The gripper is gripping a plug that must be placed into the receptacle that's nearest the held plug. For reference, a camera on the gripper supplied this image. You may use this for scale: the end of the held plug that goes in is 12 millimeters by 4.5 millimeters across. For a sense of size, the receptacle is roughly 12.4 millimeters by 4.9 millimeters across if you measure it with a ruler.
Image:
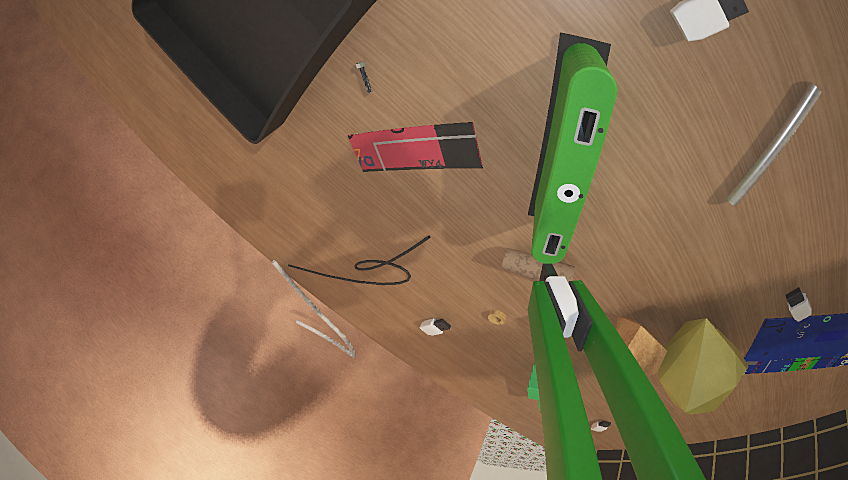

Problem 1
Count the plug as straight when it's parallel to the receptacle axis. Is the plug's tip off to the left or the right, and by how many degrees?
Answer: The left, 17.6°

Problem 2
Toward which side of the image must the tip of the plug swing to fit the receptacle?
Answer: Right

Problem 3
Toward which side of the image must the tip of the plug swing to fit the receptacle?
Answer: Right

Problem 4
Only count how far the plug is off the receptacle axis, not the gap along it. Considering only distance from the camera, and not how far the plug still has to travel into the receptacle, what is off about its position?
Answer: It is too far from the camera

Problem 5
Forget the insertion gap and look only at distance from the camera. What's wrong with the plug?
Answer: Too far from the camera.

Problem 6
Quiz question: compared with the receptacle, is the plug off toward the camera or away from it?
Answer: Away from it

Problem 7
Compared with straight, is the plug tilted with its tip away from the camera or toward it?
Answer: It's tilted with its tip away from the camera.

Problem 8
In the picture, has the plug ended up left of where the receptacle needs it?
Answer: Yes

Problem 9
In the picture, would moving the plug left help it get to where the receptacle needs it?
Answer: No
